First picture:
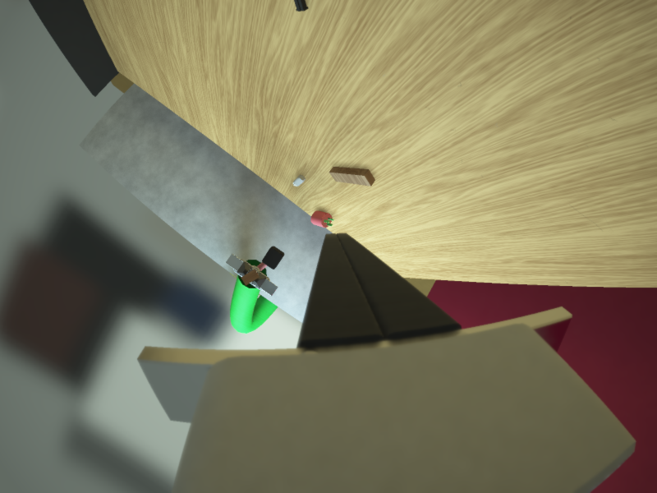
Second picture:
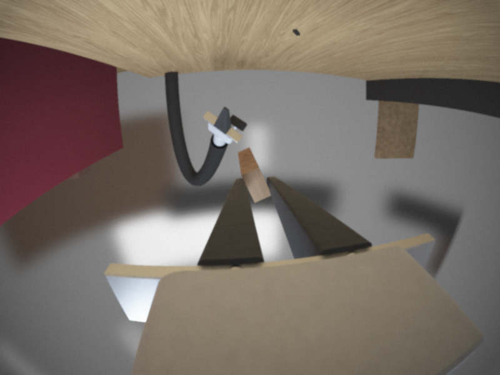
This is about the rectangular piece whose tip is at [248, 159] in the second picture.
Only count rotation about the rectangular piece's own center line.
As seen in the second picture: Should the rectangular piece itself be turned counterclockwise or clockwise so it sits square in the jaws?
Clockwise
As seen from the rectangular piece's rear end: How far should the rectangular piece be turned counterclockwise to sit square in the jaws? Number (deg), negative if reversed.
-23
